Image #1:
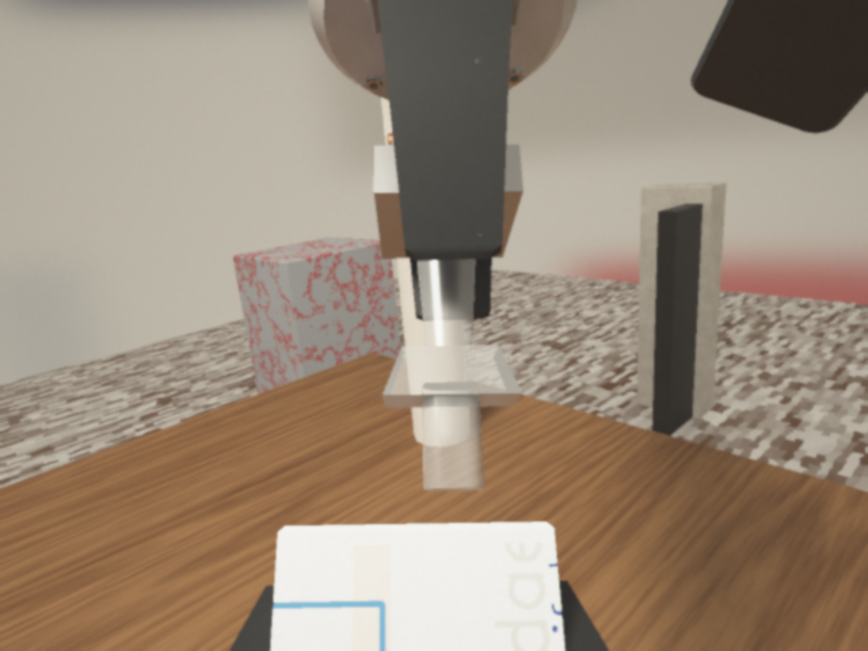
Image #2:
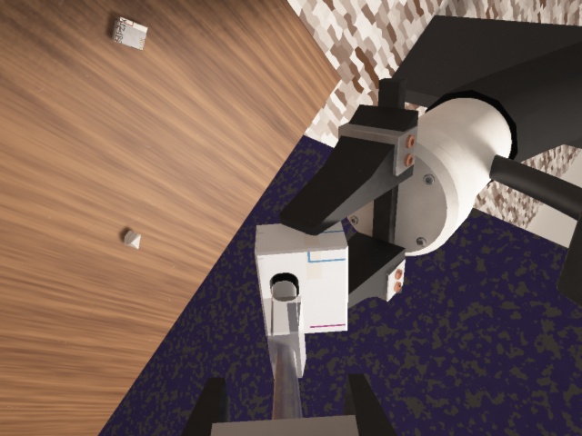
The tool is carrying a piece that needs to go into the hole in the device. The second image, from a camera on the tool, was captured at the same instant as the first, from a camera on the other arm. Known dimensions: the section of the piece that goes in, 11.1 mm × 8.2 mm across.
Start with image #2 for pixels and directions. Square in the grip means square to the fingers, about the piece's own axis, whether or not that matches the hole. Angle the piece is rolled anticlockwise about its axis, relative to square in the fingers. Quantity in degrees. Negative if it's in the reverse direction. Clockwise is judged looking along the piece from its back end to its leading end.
3.2

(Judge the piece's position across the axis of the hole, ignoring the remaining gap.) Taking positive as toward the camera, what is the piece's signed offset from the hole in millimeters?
+3 mm

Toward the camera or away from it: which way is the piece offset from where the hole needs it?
Toward

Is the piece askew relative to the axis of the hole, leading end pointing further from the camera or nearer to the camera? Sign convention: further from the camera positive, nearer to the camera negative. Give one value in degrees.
0.2

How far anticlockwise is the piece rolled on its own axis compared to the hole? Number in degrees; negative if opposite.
0.0
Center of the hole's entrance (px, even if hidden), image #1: (440, 526)
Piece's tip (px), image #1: (453, 489)
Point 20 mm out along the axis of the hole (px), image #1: (437, 416)
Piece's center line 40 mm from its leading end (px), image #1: (447, 291)
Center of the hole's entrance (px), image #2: (284, 287)
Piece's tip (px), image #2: (284, 293)
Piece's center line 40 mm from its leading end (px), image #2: (286, 398)
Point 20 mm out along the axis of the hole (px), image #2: (286, 328)
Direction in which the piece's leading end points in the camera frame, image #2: [-0.01, -0.50, 0.87]
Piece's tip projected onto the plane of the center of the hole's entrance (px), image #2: (283, 281)
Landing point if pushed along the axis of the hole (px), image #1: (455, 525)
